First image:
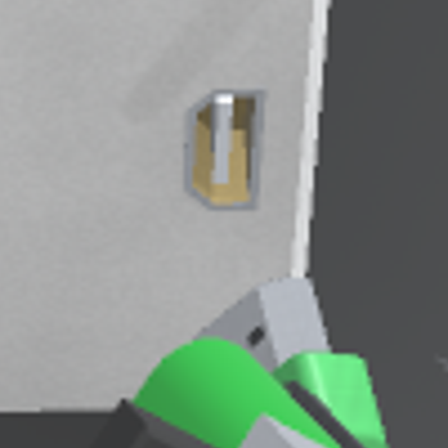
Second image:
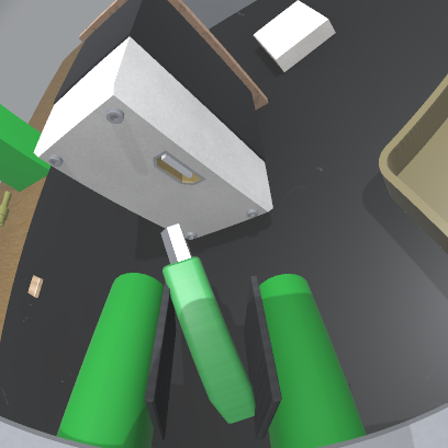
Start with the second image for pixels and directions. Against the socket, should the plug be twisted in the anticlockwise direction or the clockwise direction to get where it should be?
anticlockwise

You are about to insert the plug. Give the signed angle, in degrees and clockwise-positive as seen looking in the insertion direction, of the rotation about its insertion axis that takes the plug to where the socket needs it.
-32°

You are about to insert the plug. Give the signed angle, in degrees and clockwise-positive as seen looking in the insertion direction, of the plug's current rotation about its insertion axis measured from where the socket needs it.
+32°

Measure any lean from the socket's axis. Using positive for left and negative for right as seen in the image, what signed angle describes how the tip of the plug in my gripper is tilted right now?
18°

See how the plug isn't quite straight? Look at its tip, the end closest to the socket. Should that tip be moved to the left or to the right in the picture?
Right

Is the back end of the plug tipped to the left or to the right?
right

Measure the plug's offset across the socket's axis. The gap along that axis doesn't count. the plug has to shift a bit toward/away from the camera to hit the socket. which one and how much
away, 1.8 mm

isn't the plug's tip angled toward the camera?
yes

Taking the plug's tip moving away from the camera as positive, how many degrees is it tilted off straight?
-2°

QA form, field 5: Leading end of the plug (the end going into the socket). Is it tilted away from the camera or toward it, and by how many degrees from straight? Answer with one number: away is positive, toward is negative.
-2°
